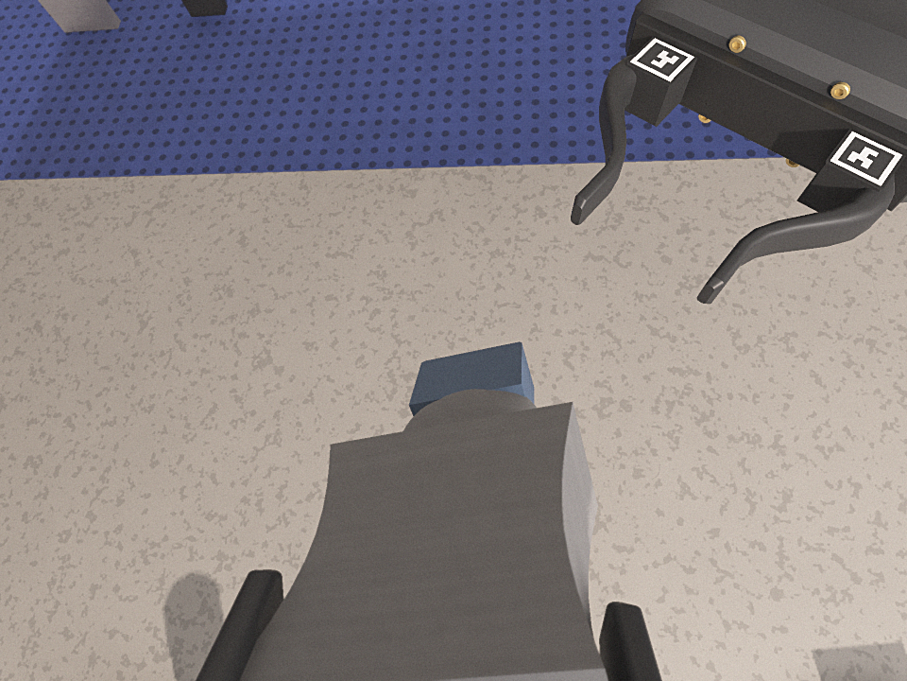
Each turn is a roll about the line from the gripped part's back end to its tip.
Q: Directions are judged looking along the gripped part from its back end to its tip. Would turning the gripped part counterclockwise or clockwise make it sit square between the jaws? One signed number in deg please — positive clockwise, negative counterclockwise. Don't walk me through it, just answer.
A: +20
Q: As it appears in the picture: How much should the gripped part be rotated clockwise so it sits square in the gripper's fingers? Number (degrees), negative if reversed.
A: +20
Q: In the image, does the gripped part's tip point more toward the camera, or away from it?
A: Away
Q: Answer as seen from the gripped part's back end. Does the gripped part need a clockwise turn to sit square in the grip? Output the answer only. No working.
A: Yes
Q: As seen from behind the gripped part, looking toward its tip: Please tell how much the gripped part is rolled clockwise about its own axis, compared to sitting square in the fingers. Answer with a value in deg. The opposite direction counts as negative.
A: -20
